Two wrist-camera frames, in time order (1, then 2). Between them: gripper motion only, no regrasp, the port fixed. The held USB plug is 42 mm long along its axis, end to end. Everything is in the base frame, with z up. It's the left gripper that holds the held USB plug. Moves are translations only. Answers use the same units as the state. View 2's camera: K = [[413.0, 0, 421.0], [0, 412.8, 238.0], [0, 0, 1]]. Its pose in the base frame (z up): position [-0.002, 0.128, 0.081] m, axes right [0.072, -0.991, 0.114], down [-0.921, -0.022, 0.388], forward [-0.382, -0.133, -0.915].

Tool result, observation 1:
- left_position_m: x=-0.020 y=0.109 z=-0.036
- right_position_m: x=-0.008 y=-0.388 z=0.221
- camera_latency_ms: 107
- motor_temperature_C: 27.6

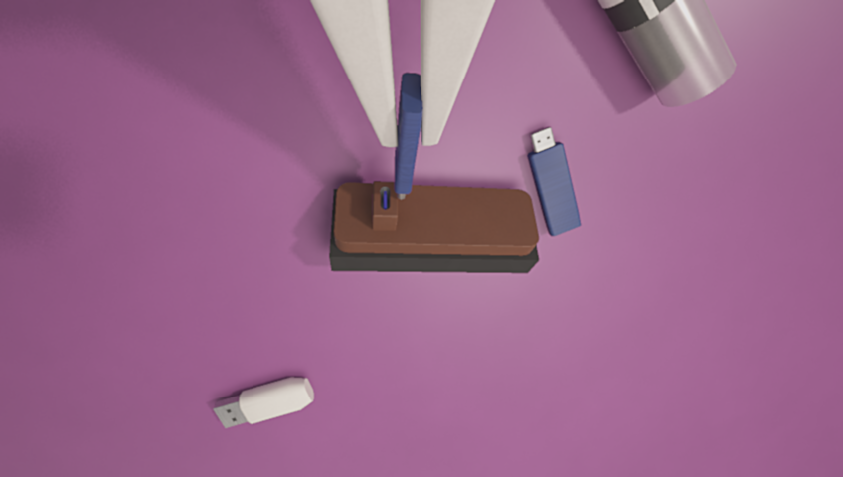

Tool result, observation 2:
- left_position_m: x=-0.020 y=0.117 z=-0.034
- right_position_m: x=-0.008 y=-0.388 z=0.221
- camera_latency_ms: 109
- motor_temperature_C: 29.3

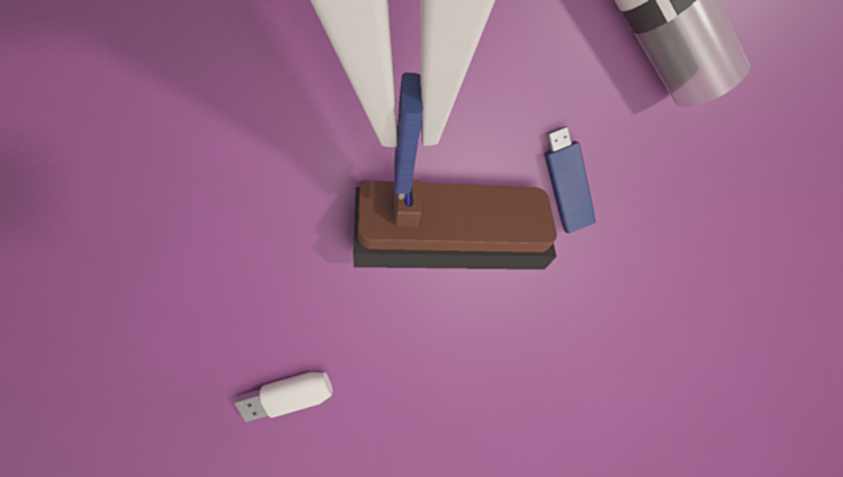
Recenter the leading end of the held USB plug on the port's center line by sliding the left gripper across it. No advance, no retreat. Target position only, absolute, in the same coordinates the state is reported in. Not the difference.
x=-0.020 y=0.114 z=-0.034
